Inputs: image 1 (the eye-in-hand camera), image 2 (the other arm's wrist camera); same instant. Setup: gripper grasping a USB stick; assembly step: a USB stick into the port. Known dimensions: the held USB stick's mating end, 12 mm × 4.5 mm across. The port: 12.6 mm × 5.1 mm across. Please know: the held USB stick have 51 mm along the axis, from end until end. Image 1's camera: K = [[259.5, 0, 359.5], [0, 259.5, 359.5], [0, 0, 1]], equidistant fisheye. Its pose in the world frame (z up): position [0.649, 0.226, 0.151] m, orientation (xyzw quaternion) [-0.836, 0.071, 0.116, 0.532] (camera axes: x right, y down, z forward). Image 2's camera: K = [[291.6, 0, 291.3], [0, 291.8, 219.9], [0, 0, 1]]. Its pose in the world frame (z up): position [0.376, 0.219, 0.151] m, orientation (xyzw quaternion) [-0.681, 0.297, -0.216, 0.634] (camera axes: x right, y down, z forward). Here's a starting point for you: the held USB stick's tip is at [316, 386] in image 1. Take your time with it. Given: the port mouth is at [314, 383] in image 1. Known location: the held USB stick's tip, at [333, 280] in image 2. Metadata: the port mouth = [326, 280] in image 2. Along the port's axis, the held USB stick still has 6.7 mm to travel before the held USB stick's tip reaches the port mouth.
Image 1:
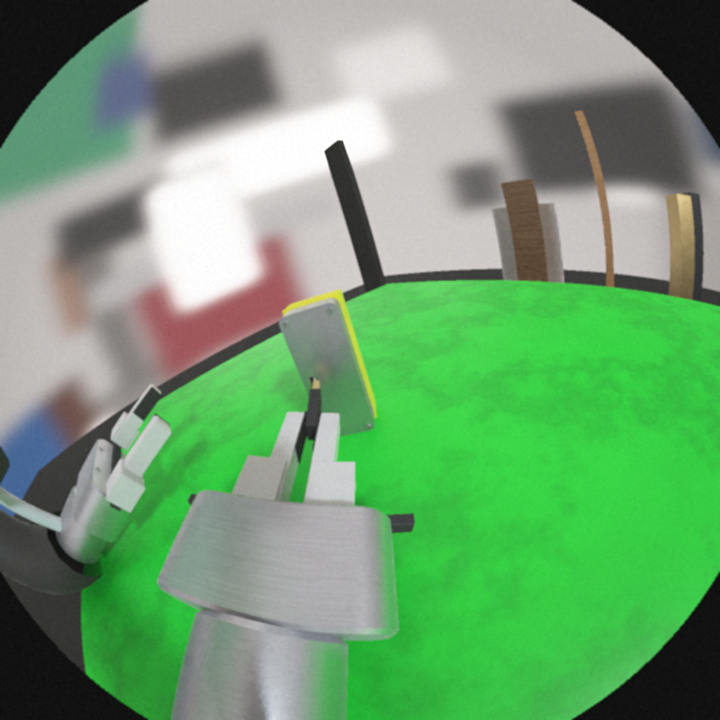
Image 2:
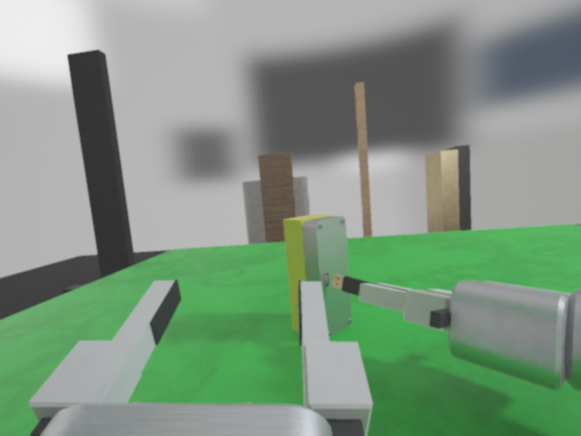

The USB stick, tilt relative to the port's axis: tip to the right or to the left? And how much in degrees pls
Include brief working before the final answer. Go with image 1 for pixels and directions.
Tip at [316, 386]
50 mm back along its center line: [312, 432]
If it were straight, that would be at [305, 427]
The difference has a component of 8.1 px to the right
At about 1.6 px/mm, that's 8.1 / 1.6 = 5.1 mm
Its rear end leans asin(5.1 / 50) = 6° that way, so its tip points to the left
Answer: 6 degrees left
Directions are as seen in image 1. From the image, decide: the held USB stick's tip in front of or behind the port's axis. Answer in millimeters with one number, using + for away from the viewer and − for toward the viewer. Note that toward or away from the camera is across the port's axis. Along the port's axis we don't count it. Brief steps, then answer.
Image 1: tip at [316, 386], port at [314, 383]
Image 2: tip at [333, 280], port at [326, 280]
Let g be the gap along the axis, d the offset away from image 1's camera, and s the offset to the right in image 1
s ≈ 2.3 mm
In image 1 it looks 2.0 mm out along the axis: 0.53 g + 0.85 d - 0.01 s = 2.0
In image 2 it looks 6.9 mm out along the axis: 0.78 g - 0.12 d + 0.62 s = 6.9
Solving: g = 6.7 mm, d = -1.8 mm
Answer: -1.8
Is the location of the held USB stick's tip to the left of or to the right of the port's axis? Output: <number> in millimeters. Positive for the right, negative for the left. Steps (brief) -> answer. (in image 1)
Tip at [316, 386], port at [314, 383]
Gap along the axis ≈ 6.7 mm
Pushed straight in, it lands at [318, 382]
Its miss has a component of 2.8 px to the right
Scale that way ≈ 1.24 px/mm
Offset = 2.8 / 1.24 = 2.3 mm
Answer: 2.3
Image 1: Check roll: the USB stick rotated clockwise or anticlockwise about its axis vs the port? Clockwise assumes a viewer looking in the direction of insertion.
clockwise
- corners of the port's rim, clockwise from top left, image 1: [309, 377], [315, 376], [320, 389], [314, 390]
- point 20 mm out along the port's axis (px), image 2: [343, 283]
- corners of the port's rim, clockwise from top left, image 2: [324, 274], [327, 273], [328, 285], [325, 286]
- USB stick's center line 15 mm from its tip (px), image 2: [347, 284]
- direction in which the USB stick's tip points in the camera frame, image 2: [-0.73, -0.10, 0.68]
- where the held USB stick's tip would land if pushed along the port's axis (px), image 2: [328, 279]
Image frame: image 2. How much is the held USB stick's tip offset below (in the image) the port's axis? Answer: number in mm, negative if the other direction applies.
-1.3
